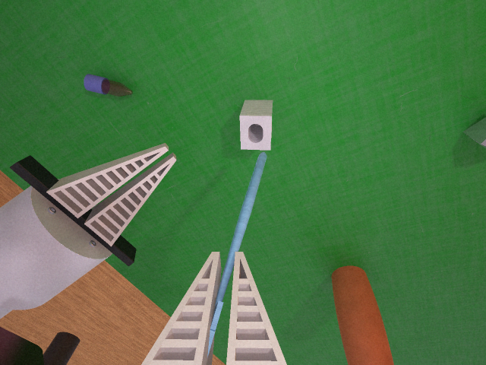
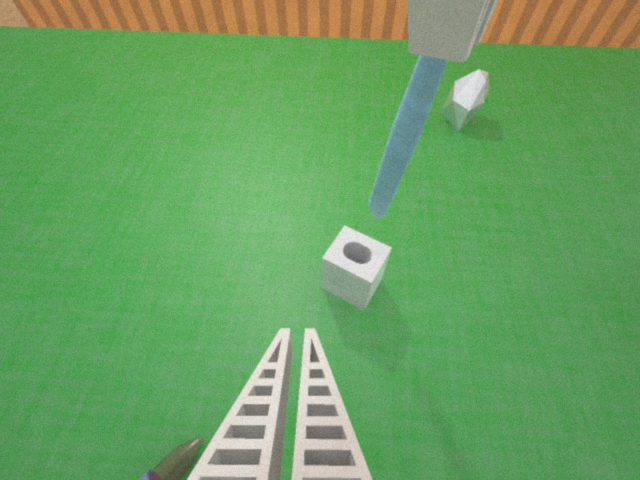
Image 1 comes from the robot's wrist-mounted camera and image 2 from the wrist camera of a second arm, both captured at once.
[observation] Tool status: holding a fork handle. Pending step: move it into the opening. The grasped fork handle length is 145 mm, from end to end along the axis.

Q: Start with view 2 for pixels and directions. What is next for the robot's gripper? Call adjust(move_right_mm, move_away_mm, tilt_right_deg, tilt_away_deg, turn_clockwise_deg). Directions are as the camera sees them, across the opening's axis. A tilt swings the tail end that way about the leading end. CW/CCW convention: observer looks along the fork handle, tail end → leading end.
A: adjust(-5.3, -5.9, -4, 9, -19)

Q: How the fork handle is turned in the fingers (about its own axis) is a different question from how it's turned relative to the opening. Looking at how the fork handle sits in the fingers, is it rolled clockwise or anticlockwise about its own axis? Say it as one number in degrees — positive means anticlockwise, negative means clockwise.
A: -18.0
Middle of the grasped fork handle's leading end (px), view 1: (262, 155)
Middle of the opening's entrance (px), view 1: (255, 133)
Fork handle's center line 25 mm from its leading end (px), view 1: (255, 178)
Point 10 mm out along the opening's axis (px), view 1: (254, 139)
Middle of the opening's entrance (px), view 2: (357, 252)
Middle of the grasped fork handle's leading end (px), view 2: (375, 212)
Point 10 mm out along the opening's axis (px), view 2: (359, 242)
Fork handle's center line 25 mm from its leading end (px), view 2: (387, 181)
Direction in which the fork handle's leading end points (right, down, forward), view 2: [-0.03, 0.41, 0.91]
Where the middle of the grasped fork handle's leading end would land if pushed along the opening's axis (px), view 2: (368, 245)
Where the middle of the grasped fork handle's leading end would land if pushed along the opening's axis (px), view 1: (264, 137)

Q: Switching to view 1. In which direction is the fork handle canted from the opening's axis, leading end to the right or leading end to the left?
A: Right
